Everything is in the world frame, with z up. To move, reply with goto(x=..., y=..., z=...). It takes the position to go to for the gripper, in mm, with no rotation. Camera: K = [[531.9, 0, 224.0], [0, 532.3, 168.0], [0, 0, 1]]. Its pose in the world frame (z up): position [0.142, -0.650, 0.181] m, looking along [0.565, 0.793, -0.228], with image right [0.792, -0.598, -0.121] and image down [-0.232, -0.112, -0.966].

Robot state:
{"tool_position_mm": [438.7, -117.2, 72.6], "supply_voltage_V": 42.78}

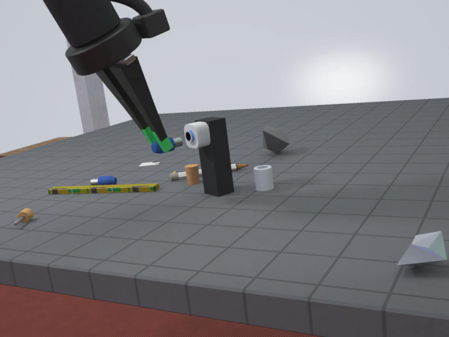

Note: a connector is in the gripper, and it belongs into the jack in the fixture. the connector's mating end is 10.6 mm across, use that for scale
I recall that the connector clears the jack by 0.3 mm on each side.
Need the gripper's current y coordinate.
-117.2 mm
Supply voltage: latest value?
42.78 V
